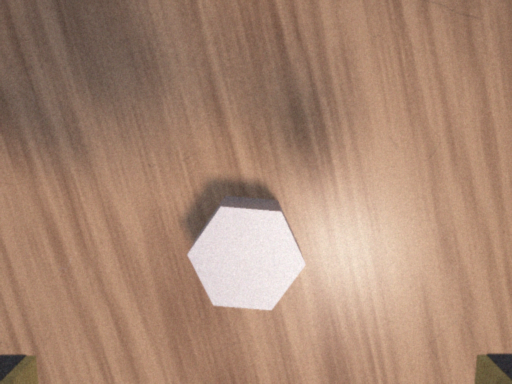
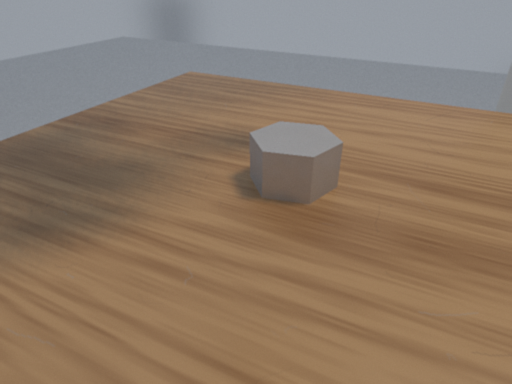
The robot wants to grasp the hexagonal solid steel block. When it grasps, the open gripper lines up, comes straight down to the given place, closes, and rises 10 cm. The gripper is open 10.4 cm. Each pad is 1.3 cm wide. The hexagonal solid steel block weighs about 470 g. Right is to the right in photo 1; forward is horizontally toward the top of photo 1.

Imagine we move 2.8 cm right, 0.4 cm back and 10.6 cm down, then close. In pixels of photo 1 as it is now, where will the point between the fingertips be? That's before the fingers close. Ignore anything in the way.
(313, 257)

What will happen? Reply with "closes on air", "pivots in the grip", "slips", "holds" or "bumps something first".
bumps something first

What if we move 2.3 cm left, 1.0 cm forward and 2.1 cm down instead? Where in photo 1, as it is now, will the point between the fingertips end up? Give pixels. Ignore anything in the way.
(175, 302)

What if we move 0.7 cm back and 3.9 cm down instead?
(256, 327)

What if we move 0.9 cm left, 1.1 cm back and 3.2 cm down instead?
(228, 351)

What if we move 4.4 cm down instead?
(256, 303)
